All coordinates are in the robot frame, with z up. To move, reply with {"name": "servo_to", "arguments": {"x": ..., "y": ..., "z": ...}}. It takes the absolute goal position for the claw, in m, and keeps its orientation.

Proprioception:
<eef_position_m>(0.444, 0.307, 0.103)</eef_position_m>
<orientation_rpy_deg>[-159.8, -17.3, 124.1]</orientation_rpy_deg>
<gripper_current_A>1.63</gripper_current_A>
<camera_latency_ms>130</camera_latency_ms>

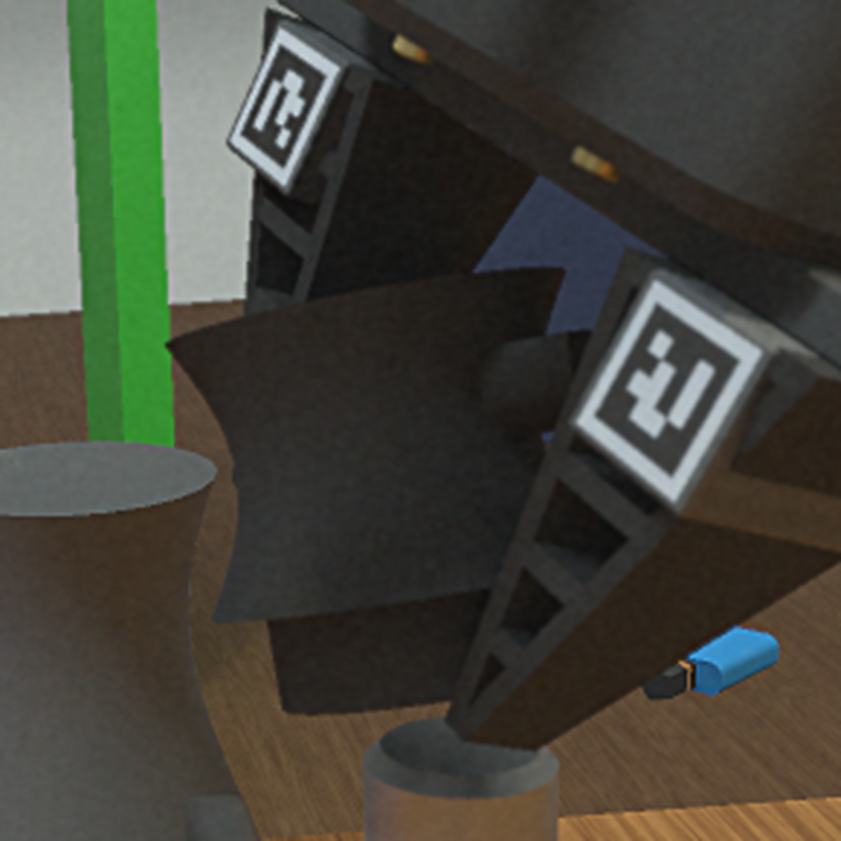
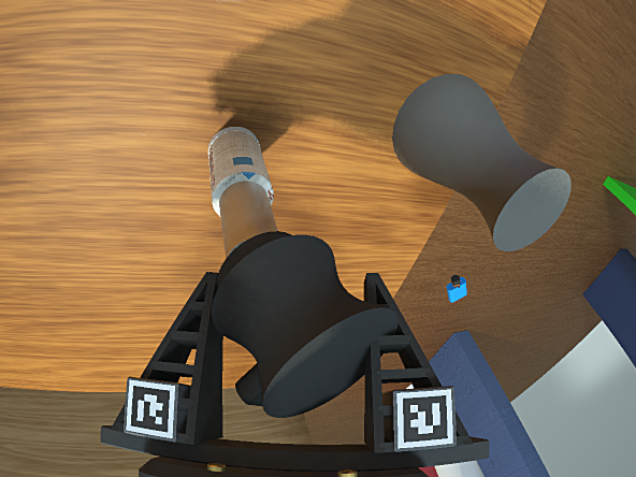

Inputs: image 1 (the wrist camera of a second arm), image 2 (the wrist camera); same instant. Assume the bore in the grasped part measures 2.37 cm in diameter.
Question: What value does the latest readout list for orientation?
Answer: [-159.8, -17.3, 124.1]

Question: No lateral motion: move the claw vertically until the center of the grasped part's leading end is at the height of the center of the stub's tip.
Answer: {"name": "servo_to", "arguments": {"x": 0.444, "y": 0.307, "z": 0.096}}

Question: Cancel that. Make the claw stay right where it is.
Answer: {"name": "servo_to", "arguments": {"x": 0.444, "y": 0.307, "z": 0.103}}
